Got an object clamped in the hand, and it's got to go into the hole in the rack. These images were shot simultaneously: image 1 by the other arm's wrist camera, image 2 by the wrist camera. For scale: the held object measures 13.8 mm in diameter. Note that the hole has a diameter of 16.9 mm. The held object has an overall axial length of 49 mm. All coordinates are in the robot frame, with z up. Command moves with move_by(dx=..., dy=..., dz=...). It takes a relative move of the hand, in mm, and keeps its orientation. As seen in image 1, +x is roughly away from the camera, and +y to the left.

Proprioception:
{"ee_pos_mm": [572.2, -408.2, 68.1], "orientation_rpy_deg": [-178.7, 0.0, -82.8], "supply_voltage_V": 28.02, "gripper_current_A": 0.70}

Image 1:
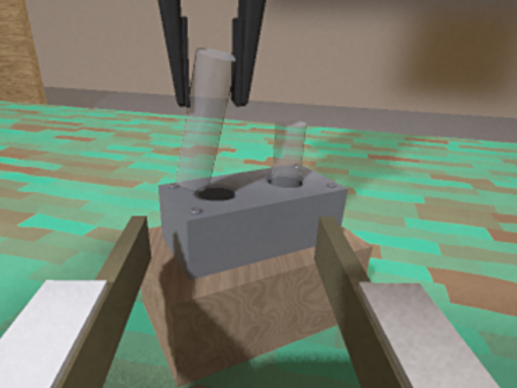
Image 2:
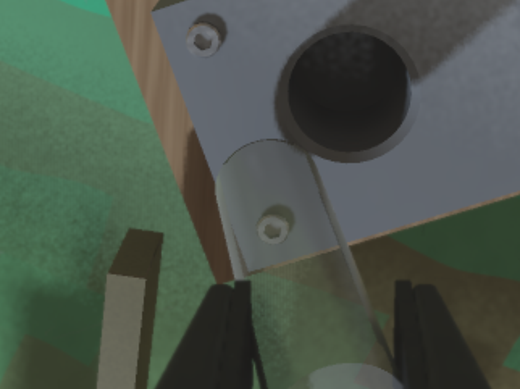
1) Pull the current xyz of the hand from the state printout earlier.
[572.2, -408.2, 68.1]

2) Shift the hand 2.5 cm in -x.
move_by(dx=-25.0, dy=0.0, dz=0.0)

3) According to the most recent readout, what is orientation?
[-178.7, 0.0, -82.8]
